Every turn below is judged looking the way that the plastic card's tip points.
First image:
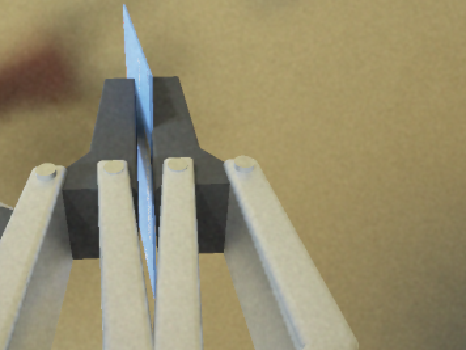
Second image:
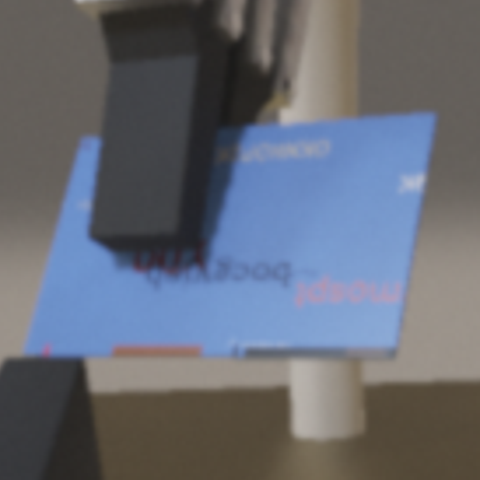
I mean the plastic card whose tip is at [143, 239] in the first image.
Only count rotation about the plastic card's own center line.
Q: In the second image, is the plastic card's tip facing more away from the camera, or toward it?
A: Toward
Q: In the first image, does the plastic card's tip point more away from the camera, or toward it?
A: Away
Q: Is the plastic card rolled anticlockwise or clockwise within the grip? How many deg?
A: Anticlockwise, 8°
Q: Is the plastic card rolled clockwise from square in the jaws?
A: No
